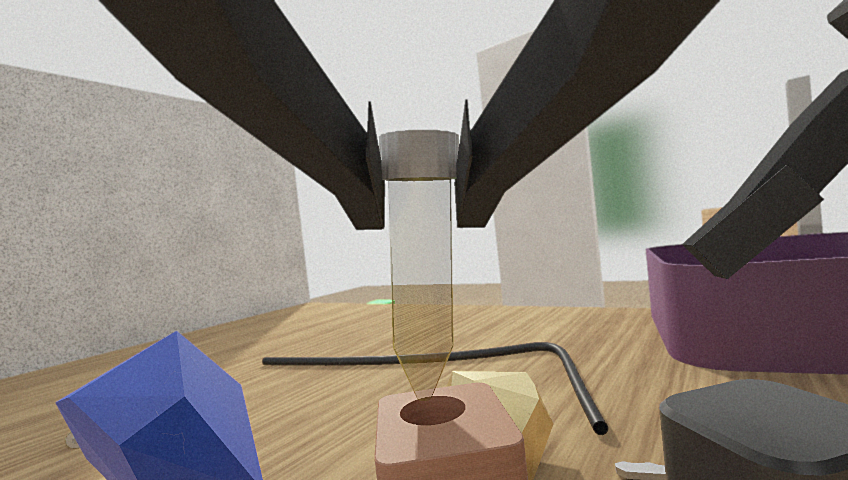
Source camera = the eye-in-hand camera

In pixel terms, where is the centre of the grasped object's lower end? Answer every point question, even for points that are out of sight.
[424, 397]
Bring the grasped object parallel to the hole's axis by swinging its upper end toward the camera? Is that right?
No
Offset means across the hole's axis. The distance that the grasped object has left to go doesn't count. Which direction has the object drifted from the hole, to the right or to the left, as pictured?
It has drifted to the left.
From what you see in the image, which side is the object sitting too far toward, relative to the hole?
The left
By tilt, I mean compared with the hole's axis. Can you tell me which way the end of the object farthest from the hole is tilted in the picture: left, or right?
Right
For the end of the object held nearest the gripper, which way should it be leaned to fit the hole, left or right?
left
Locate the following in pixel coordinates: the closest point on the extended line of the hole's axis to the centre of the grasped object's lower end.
[432, 403]
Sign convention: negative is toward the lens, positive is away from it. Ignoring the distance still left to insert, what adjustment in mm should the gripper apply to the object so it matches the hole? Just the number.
-5.2
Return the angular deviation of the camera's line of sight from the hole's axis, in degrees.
66°
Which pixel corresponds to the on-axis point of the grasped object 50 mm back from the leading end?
[420, 228]
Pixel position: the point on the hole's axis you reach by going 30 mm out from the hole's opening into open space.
[420, 304]
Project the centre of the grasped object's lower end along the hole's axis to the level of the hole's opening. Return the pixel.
[424, 402]
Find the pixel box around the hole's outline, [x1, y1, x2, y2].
[399, 395, 465, 425]
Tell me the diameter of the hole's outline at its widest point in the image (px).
66 px
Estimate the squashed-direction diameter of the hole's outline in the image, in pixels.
29 px
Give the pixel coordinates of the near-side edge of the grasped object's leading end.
[424, 401]
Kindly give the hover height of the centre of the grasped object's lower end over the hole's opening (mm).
1.6 mm
